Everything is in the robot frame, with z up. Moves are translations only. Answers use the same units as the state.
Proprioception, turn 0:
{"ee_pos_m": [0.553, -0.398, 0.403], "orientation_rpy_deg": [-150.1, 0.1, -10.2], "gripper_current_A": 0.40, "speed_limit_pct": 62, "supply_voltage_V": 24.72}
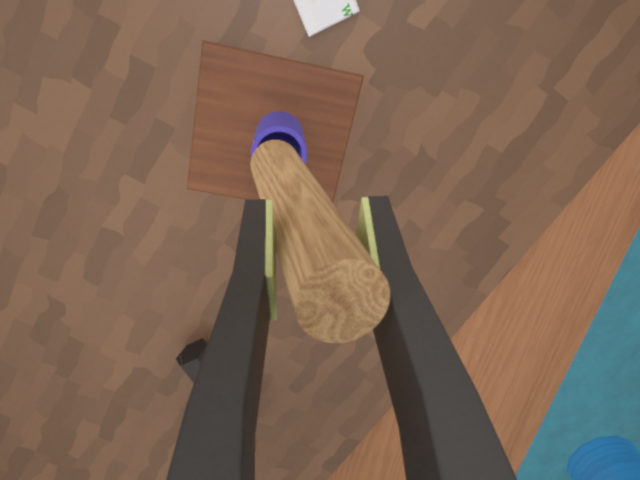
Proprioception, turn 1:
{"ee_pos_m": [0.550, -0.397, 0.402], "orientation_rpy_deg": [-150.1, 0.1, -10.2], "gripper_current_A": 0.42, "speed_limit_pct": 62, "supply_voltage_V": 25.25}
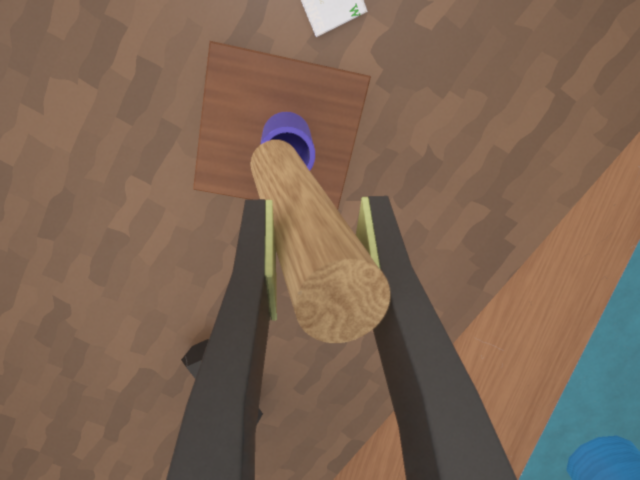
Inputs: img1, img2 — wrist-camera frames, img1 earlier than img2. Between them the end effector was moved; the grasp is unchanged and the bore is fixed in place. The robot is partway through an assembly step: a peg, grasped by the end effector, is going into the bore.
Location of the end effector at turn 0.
[0.553, -0.398, 0.403]
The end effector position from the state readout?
[0.550, -0.397, 0.402]
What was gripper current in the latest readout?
0.42 A
